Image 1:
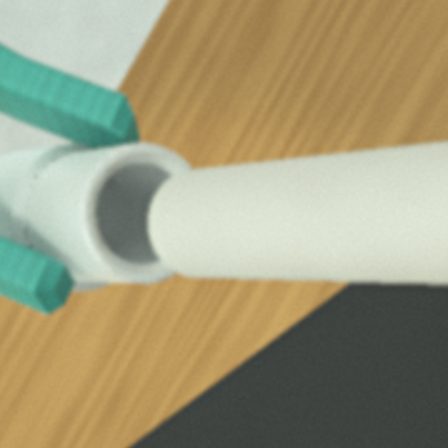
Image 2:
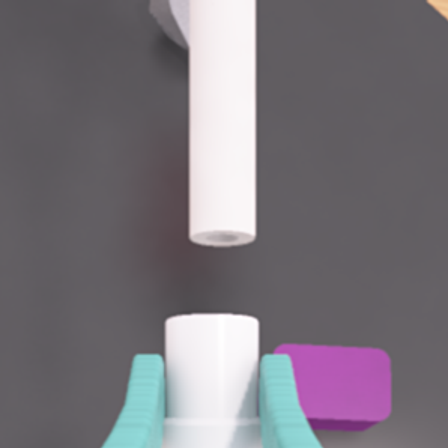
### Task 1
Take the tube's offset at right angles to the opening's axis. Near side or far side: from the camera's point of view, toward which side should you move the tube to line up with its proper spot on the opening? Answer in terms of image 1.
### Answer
Far side

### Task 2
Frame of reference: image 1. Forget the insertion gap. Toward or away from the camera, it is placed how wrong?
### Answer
Too much toward the camera

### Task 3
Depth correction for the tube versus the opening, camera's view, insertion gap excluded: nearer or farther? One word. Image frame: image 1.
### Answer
farther

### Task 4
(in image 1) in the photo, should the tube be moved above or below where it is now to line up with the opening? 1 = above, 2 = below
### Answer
1
